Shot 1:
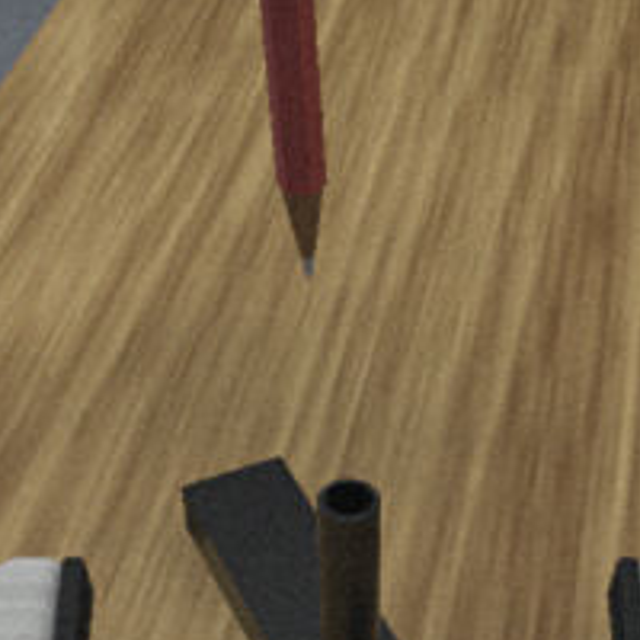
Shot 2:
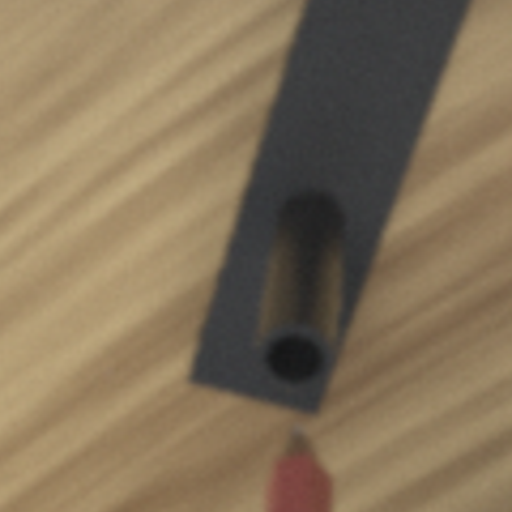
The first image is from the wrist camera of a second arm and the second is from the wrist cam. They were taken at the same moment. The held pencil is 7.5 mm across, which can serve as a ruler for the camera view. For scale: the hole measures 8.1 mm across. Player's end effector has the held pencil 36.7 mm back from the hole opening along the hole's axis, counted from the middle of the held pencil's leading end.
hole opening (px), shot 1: (348, 499)
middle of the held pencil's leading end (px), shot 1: (309, 278)
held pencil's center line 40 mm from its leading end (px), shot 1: (287, 9)
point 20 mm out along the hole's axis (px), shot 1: (347, 406)
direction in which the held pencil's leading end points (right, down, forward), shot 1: [0.06, 0.76, 0.65]
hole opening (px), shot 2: (294, 358)
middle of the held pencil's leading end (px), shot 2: (298, 427)
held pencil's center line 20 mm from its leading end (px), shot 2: (298, 501)
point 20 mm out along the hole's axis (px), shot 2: (286, 433)
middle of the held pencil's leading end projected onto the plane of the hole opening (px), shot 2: (313, 287)
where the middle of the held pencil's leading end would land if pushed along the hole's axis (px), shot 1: (316, 457)
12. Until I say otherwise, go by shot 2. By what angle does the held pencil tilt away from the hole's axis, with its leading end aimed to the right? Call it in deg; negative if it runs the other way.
-2
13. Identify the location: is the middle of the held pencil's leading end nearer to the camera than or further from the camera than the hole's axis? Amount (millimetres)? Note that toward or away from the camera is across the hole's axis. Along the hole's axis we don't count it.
nearer, 11.6 mm
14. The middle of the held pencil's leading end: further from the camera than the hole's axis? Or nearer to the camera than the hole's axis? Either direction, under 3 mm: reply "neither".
nearer
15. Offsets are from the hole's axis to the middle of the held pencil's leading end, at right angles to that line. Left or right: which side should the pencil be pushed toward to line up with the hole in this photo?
left
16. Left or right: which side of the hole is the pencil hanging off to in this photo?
right
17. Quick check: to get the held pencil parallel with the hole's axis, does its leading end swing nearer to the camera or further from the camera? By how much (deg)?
nearer, 8°
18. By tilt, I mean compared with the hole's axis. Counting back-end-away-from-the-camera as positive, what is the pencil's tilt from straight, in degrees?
-8 degrees
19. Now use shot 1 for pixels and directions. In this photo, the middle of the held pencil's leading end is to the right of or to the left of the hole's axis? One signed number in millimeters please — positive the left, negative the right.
5.3
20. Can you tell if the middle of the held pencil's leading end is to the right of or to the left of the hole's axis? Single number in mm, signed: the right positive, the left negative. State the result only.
-5.3
